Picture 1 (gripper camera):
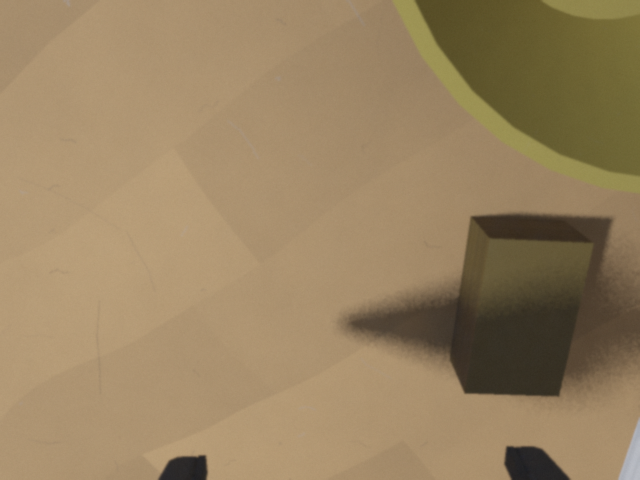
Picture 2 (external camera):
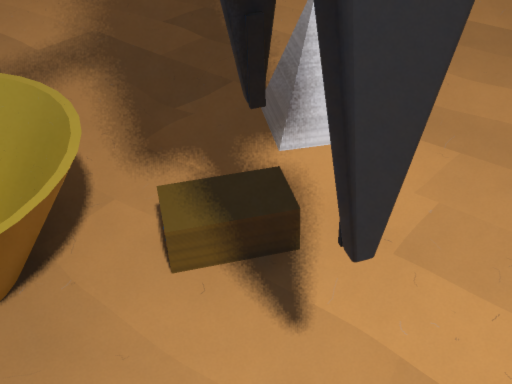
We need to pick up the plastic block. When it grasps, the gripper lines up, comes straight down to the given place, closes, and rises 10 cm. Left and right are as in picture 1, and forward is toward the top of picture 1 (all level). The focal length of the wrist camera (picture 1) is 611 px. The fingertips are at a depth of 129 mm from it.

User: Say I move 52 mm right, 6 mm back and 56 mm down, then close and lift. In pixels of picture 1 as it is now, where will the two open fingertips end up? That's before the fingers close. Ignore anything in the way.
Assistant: [407, 346] and [613, 341]

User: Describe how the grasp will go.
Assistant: It's held firmly, and lifts cleanly.

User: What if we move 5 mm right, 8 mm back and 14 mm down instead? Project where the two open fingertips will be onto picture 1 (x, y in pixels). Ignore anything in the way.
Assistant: [238, 447] and [502, 439]
